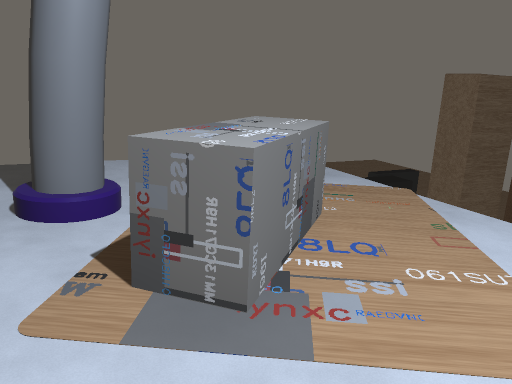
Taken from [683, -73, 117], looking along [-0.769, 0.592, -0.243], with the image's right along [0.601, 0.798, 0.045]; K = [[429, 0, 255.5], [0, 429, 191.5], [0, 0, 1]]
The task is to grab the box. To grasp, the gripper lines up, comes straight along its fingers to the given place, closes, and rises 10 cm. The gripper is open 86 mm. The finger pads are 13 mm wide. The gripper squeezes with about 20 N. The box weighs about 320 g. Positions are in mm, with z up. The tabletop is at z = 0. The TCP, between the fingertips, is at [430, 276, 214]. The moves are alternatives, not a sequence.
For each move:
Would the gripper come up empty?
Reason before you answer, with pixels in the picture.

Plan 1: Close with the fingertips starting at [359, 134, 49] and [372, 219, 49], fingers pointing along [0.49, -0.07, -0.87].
Open fingertips: [219, 160] and [298, 156]
Their height above the table: 49 mm
Way in: clear.
The fingers overlap it by 41 mm from their tips.
They meet a corner or a slope.
That's too steep for friction to hold.
Answer: Yes

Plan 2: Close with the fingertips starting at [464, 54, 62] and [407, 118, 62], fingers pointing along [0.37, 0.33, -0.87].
Open fingertips: [201, 176] and [236, 155]
Their height above the table: 62 mm
Way in: a finger hits the box at [166, 132].
Answer: Yes

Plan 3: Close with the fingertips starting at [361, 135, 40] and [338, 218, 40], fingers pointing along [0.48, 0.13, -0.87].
Open fingertips: [222, 170] and [276, 160]
Their height above the table: 40 mm
Way in: clear.
The fingers overlap it by 7 mm from their tips.
They meet a corner or a slope.
That's too steep for friction to hold.
Answer: Yes

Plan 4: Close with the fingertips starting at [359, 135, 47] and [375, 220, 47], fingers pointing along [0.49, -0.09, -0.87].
Open fingertips: [221, 162] and [301, 158]
Their height above the table: 47 mm
Way in: clear.
The fingers overlap it by 43 mm from their tips.
They only catch its edge, so the first finger pushes it aside.
Answer: Yes

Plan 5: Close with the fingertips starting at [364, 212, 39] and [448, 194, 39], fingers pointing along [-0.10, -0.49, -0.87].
Open fingertips: [287, 165] and [337, 184]
Their height above the table: 39 mm
Way in: clear.
The fingers overlap it by 43 mm from their tips.
They meet a corner or a slope.
That's too steep for friction to hold.
Answer: Yes

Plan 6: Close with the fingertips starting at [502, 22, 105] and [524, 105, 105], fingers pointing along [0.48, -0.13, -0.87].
Open fingertips: [182, 107] and [341, 111]
Their height above the table: 105 mm
Way in: clear.
Between the pads: nothing. They close 16 mm short of it.
Answer: Yes

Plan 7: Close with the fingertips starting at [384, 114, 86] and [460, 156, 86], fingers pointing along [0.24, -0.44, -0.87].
Open fingertips: [217, 122] and [320, 131]
Their height above the table: 86 mm
Way in: clear.
The fingers overlap it by 6 mm from their tips.
Width at the pads: 72 mm
Once gripped, the pads press on it about 5° from head-on.
Weight: about 320 g
Center of mass: [252, 185]
The pads can hold that.
Answer: No

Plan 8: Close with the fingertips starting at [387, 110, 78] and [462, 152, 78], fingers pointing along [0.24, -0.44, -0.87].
Open fingertips: [214, 132] and [317, 142]
Their height above the table: 78 mm
Way in: clear.
The fingers overlap it by 15 mm from their tips.
Width at the pads: 72 mm
Once gripped, the pads press on it about 5° from head-on.
Weight: about 320 g
Center of mass: [252, 185]
The pads can hold that.
Answer: No
